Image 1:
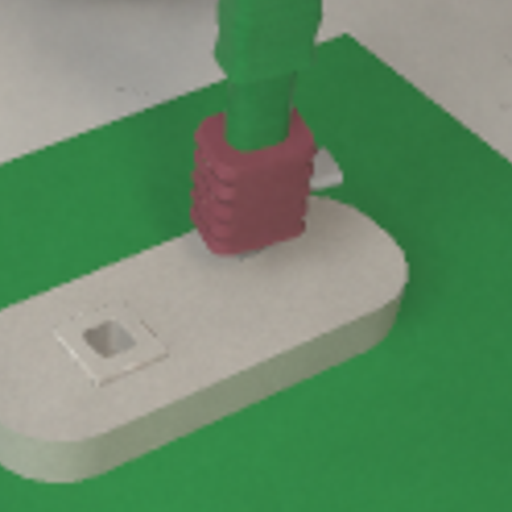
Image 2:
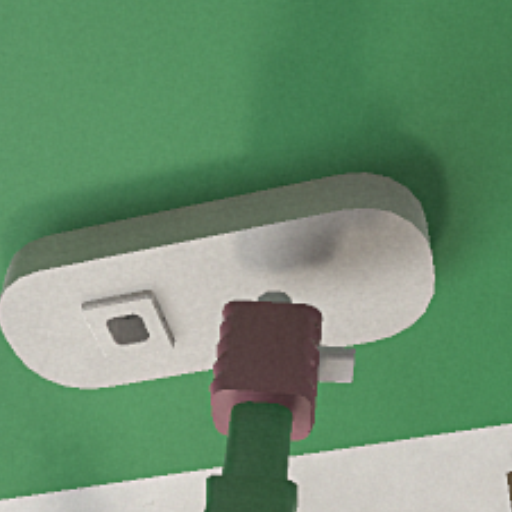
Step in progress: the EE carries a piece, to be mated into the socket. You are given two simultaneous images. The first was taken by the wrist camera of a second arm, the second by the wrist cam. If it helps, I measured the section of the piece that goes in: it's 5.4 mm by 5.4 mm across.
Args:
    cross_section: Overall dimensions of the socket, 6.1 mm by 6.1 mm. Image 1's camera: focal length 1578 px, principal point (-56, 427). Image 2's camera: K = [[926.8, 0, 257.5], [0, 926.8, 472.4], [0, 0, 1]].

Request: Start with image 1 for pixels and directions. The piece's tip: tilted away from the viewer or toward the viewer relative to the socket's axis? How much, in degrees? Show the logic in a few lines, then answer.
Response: Tip at (244, 249)
30 mm back along its center line: (260, 92)
If it were straight, that would be at (274, 79)
The difference has a component of 12.7 px toward the viewer
At about 4.53 px/mm, that's 12.7 / 4.53 = 2.8 mm
Its tail end leans asin(2.8 / 30) = 5° that way, so its tip points away from the viewer
=> Away, 5°
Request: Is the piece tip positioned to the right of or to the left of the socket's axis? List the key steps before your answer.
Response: Tip at (244, 249), socket at (109, 337)
Gap along the axis ≈ 2.7 mm
Pushed straight in, it lands at (241, 263)
Its miss has a component of 120.4 px to the right
Scale that way ≈ 6.93 px/mm
Offset = 120.4 / 6.93 = 17.4 mm
=> Right
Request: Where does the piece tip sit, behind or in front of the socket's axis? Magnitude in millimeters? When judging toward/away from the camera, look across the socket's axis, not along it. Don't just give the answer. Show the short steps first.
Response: Image 1: tip at (244, 249), socket at (109, 337)
Image 2: tip at (275, 299), socket at (128, 330)
Let g be the gap along the axis, d the offset away from image 1's camera, and s the offset to the right in image 1
s ≈ 17.4 mm
In image 1 it looks 14.7 mm out along the axis: 0.71 g + 0.7 d - 0.04 s = 14.7
In image 2 it looks -8.1 mm out along the axis: 0.7 g - 0.69 d + 0.18 s = -8.1
Solving: g = 2.8 mm, d = 19.1 mm
=> Behind, 19.1 mm
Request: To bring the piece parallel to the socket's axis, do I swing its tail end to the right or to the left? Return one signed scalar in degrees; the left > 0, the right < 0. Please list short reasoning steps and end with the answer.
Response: Tip at (244, 249)
30 mm back along its center line: (260, 92)
If it were straight, that would be at (274, 79)
The difference has a component of 12.2 px to the left
At about 7.63 px/mm, that's 12.2 / 7.63 = 1.6 mm
Its tail end leans asin(1.6 / 30) = 3° that way, so its tip points to the right
=> -3
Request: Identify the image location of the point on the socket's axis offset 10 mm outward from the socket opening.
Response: (114, 286)
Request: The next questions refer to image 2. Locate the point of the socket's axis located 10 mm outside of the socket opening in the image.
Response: (122, 374)
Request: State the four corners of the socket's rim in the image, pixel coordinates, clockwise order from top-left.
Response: (104, 320), (139, 313), (152, 340), (117, 346)
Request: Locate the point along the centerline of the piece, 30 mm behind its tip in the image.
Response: (256, 457)
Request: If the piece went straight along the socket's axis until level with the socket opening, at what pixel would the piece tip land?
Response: (275, 287)
